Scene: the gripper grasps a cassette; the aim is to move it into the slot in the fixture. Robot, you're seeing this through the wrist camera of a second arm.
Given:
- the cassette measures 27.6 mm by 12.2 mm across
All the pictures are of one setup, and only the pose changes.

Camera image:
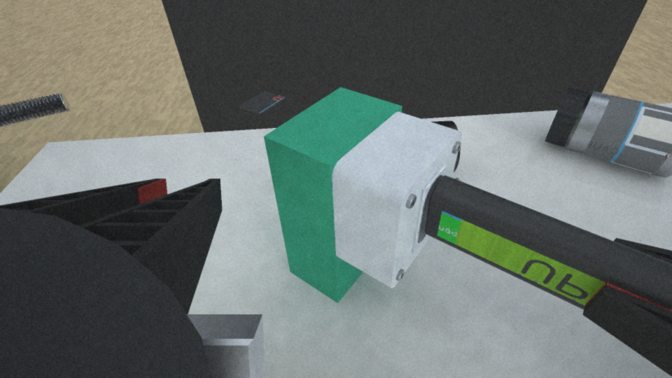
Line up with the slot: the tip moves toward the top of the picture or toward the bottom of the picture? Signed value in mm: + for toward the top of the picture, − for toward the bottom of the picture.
-2.2
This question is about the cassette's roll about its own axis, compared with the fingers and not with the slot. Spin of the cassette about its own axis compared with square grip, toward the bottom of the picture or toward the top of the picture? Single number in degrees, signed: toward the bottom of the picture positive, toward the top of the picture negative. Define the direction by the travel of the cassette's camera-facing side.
6
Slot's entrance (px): [429, 210]

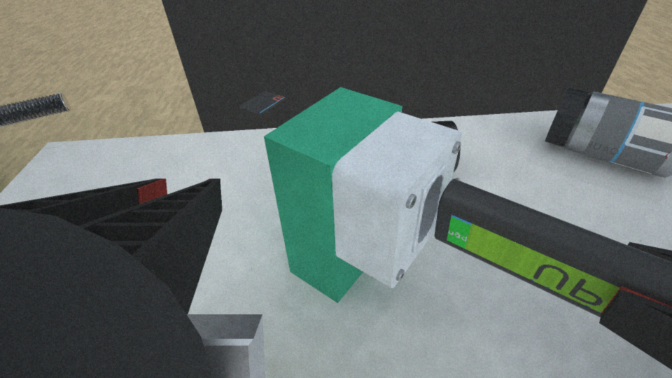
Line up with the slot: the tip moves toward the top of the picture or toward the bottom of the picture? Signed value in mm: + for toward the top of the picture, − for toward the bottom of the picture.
-2.2
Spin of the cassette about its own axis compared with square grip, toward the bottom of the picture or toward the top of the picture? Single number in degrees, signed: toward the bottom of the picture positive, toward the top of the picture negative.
9
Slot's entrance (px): [429, 210]

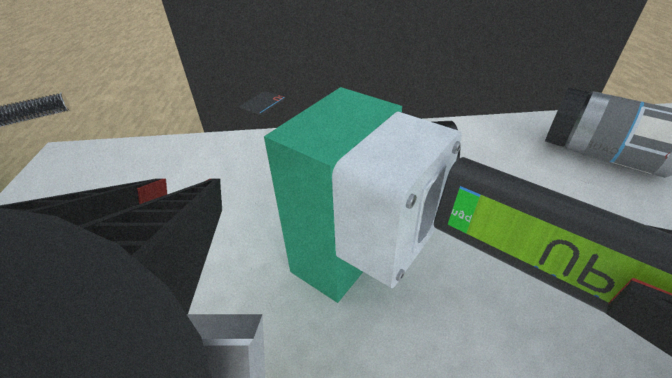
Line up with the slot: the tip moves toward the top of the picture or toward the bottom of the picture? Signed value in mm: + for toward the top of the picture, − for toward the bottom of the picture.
-8.1
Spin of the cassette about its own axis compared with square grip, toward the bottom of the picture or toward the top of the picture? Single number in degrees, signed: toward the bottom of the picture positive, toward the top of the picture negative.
-16
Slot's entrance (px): [429, 210]
